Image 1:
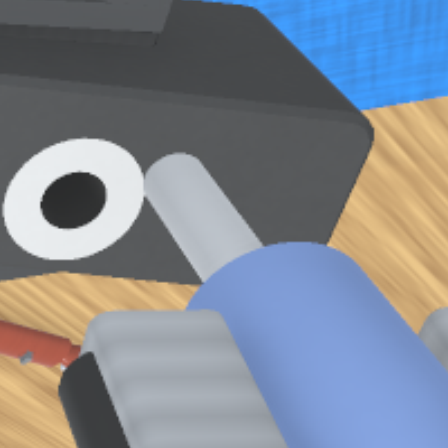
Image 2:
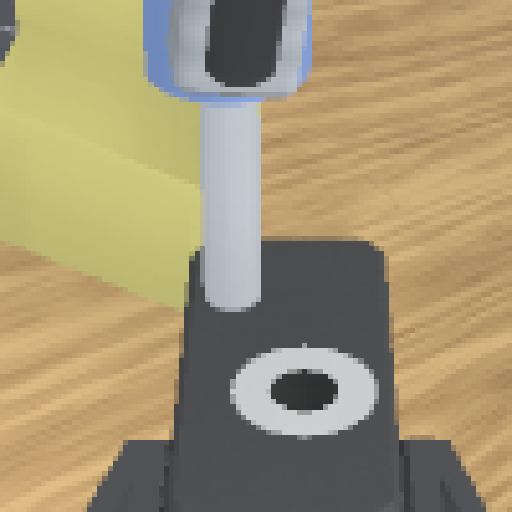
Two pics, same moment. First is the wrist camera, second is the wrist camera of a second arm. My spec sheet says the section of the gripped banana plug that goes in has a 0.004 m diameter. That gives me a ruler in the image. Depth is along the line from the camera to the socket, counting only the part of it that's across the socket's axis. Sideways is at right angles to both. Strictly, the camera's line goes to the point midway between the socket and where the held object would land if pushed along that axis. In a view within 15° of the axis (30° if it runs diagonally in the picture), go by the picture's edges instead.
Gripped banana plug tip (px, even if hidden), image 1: (170, 175)
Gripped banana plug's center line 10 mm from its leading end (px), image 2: (230, 173)
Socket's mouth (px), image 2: (304, 390)
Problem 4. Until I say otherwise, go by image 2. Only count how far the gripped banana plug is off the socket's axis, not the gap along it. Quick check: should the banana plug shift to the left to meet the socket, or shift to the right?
It should shift to the right.
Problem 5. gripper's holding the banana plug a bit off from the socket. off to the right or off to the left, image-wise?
to the left
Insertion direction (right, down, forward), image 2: [0.00, 0.92, 0.40]
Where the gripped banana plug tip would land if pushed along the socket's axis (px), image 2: (234, 356)
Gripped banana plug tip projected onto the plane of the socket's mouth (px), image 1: (148, 144)
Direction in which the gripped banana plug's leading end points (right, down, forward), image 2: [0.00, 0.92, 0.40]
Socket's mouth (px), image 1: (73, 200)
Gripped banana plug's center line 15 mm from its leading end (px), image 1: (254, 294)
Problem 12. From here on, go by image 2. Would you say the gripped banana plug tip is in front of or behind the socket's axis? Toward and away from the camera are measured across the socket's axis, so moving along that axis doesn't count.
Behind
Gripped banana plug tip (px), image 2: (233, 300)
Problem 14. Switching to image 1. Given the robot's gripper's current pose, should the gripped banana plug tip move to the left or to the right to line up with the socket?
Left
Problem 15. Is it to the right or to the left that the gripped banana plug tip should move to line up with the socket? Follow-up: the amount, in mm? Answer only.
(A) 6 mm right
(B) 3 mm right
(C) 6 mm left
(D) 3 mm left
C
